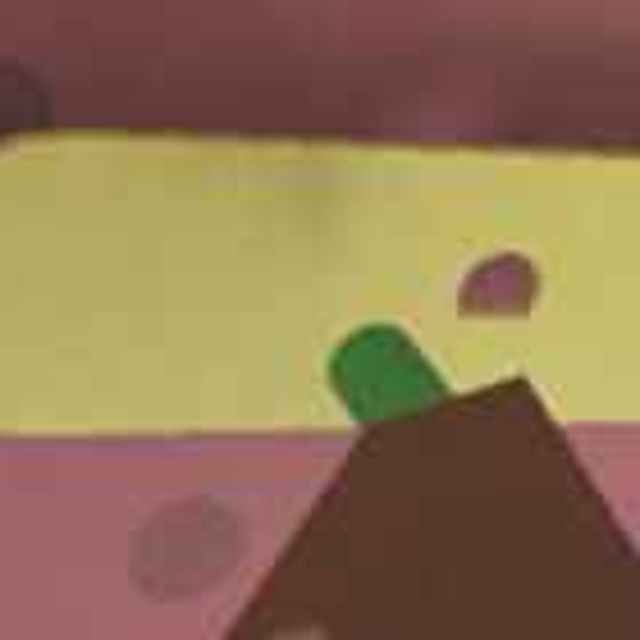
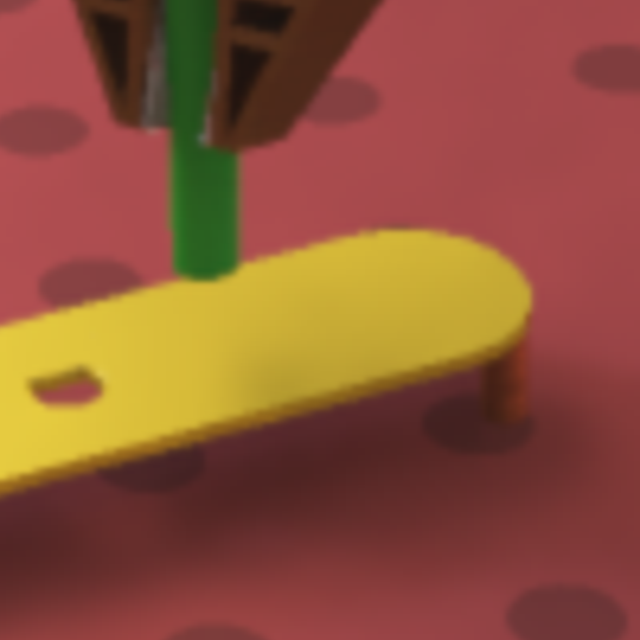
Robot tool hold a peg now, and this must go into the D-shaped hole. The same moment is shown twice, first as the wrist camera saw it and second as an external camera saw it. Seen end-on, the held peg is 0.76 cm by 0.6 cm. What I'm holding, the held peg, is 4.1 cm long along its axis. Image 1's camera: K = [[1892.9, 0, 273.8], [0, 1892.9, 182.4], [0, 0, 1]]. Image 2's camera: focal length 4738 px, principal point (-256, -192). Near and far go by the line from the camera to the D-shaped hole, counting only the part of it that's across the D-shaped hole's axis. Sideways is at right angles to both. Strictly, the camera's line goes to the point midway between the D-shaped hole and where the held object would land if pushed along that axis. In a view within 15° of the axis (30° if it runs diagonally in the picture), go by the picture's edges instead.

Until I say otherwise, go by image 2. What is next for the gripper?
Twist the peg 38° clockwise, as seen from its back end. Move the peg 15 mm left and 8 mm to the near side. Then push it straight in.
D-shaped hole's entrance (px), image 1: (500, 293)
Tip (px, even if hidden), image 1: (369, 361)
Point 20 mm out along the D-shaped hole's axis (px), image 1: (612, 417)
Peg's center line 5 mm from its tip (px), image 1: (393, 394)
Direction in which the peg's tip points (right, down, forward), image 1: [-0.34, -0.43, 0.84]
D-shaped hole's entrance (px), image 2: (67, 384)
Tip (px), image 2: (204, 264)
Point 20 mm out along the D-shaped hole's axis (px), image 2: (61, 221)
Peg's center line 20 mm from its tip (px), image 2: (200, 99)
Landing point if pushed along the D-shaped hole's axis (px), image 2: (205, 343)
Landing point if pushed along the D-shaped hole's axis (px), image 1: (325, 301)
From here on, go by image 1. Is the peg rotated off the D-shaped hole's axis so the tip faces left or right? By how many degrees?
0°
